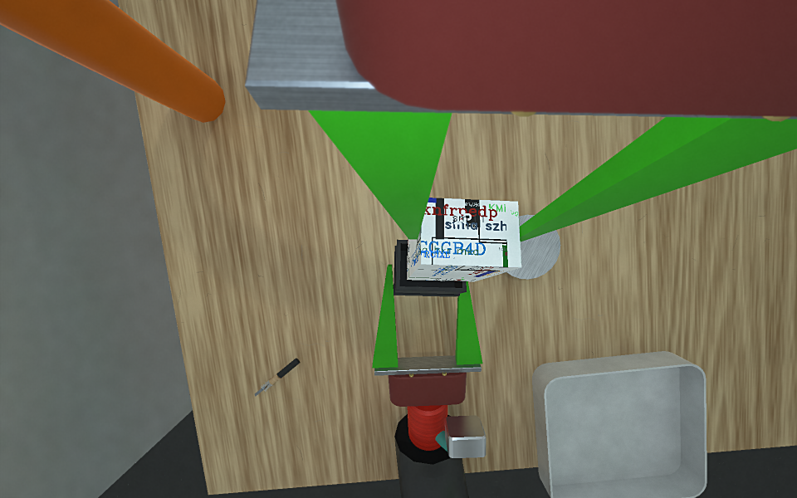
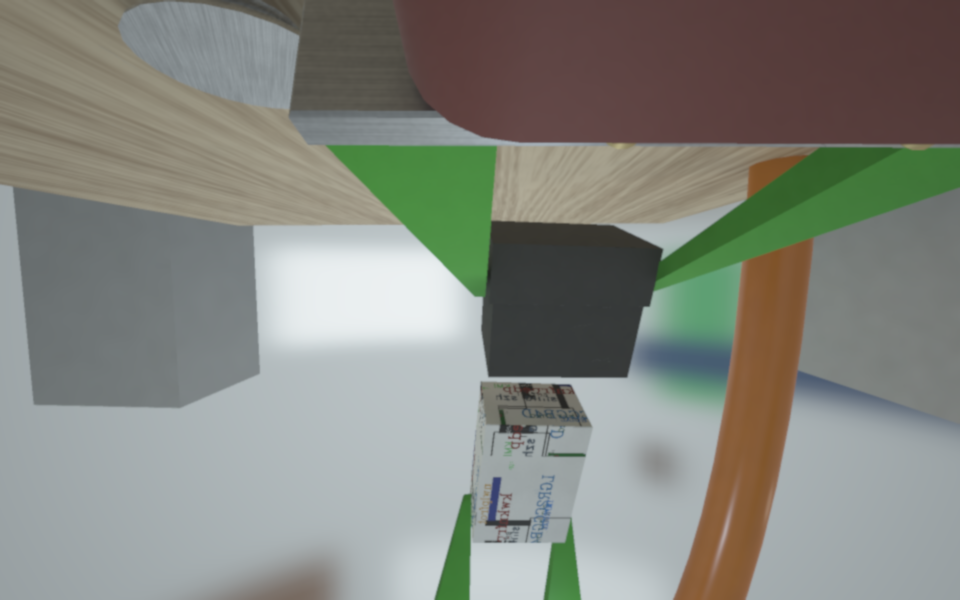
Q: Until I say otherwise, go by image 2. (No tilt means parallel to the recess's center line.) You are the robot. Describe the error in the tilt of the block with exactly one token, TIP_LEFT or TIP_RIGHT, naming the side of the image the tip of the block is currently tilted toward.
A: TIP_RIGHT
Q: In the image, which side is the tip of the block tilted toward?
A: Right
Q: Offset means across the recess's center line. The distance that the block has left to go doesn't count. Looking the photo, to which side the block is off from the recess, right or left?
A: Left
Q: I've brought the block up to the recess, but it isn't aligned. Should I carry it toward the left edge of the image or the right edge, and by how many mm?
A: The right edge, 3.5 mm
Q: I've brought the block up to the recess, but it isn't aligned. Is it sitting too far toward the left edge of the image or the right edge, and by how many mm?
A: The left edge, 3.5 mm
